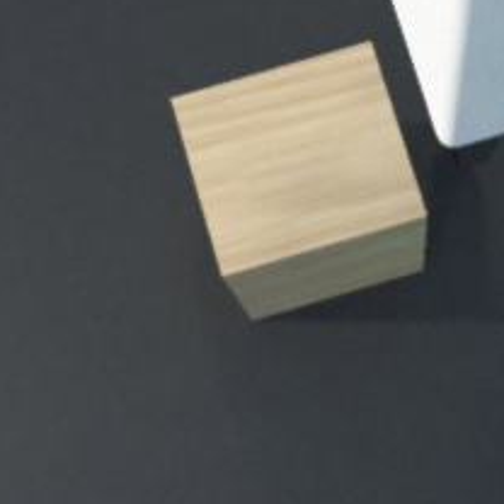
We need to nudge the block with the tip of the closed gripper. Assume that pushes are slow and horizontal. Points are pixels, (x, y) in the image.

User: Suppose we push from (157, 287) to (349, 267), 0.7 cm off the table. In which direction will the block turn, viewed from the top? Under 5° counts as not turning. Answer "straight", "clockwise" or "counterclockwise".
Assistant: counterclockwise
